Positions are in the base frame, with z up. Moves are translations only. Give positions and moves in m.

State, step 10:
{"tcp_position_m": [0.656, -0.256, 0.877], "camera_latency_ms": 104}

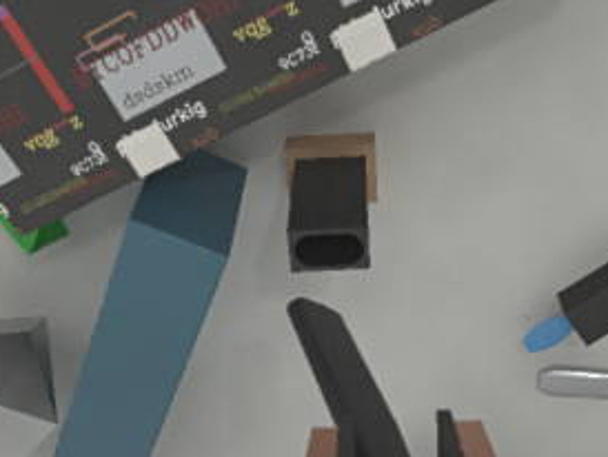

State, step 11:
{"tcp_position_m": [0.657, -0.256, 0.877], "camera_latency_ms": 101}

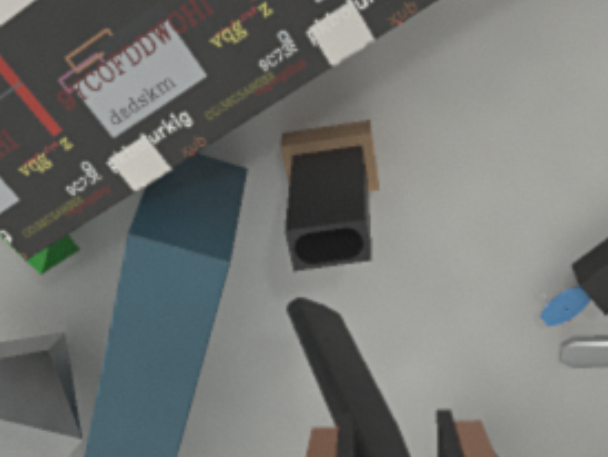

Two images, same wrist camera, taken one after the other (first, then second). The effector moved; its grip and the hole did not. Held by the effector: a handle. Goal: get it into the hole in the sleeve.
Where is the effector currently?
[0.657, -0.256, 0.877]
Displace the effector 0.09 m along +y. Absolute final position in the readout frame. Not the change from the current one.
[0.657, -0.166, 0.877]
